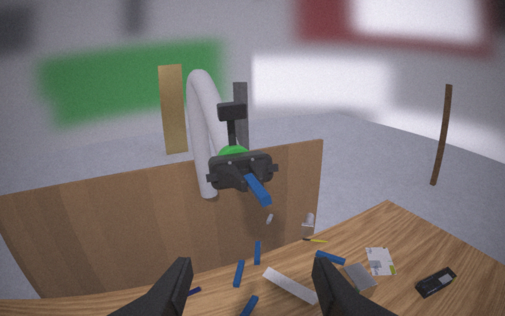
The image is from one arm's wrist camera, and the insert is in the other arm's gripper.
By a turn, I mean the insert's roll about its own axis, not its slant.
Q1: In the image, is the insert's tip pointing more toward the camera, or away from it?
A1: toward
